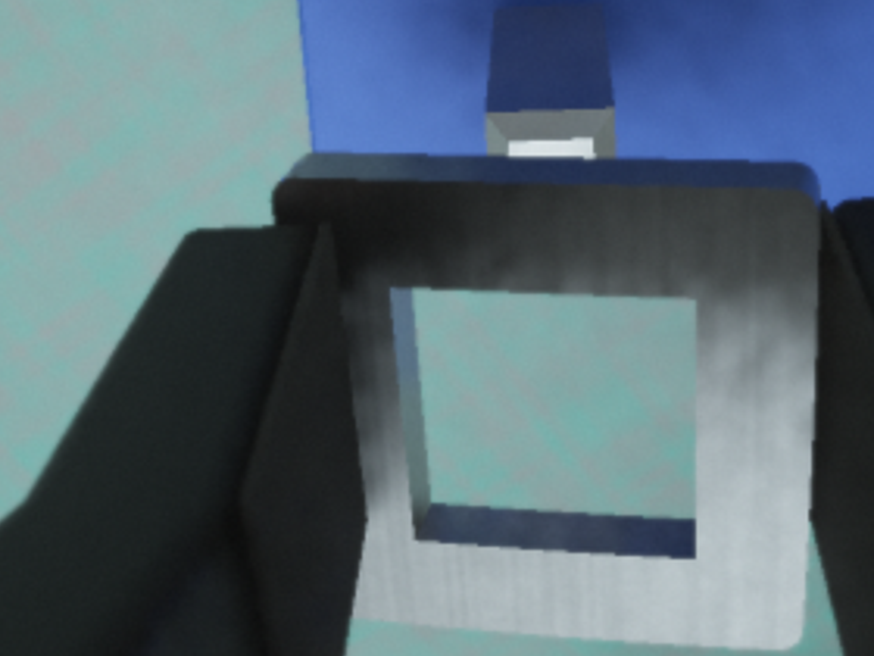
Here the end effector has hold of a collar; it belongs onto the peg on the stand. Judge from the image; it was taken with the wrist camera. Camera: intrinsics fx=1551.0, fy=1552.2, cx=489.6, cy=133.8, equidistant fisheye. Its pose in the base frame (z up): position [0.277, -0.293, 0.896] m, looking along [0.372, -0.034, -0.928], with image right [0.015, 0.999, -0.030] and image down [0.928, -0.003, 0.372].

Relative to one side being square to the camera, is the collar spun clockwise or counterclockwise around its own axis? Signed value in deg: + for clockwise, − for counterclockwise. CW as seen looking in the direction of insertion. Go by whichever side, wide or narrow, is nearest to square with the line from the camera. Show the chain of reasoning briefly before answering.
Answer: Across its leading end, its midline runs from (319, 378) to (814, 402)
Square to the camera, that would run from (323, 307) to (797, 473)
So it's rolled about 19° counterclockwise
Answer: -19
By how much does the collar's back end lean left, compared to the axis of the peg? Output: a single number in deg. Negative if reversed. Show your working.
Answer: Leading end at (559, 392)
10 mm back along its center line: (531, 470)
If it were straight, that would be at (561, 476)
The difference has a component of 29.4 px left
At about 16.24 px/mm, that's 29.4 / 16.24 = 1.8 mm
Its back end leans asin(1.8 / 10) = 10° that way, so its leading end points right
Answer: 10
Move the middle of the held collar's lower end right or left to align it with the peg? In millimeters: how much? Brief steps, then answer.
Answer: Leading end at (559, 392), peg at (552, 179)
Gap along the axis ≈ 26.7 mm
Pushed straight on, it lands at (556, 223)
Its miss has a component of 3.4 px right
Scale that way ≈ 12.18 px/mm
Offset = 3.4 / 12.18 = 0.3 mm
Answer: left, 0.3 mm
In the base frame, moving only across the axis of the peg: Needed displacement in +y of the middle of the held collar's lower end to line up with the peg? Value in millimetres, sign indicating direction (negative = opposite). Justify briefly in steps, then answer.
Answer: Move right ≈ -0.3 mm, along [-0.02, 1.00, 0.00]
Move away from the camera ≈ -3.9 mm, along [1.00, 0.02, 0.00]
y: -0.3 × 1.0 + -3.9 × 0.02 = -0.4 mm
Answer: -0.4
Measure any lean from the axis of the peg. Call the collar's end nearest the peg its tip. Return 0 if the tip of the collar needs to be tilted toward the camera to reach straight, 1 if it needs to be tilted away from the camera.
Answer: 0
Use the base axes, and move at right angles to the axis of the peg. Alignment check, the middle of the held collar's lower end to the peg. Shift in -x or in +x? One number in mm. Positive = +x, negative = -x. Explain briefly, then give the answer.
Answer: Move right ≈ -0.3 mm, along [-0.02, 1.00, 0.00]
Move away from the camera ≈ -3.9 mm, along [1.00, 0.02, 0.00]
x: -0.3 × -0.02 + -3.9 × 1.0 = -3.9 mm
Answer: -3.9
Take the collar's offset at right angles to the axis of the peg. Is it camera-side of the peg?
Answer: No.
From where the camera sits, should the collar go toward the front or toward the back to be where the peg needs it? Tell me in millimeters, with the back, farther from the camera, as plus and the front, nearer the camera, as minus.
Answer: -3.9 mm
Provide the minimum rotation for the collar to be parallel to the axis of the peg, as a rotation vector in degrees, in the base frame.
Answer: [-10, 2, 0]
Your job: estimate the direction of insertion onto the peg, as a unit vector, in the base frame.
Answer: [0.00, 0.00, -1.00]
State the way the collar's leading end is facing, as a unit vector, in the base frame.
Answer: [0.03, 0.18, -0.98]
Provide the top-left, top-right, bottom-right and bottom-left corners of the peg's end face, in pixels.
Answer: (508, 142), (593, 139), (595, 216), (512, 219)
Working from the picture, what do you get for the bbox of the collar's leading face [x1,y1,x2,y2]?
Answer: [293, 149, 821, 608]
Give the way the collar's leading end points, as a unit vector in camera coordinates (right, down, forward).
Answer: [0.21, -0.34, 0.92]
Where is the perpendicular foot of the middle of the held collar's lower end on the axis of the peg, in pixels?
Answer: (554, 341)
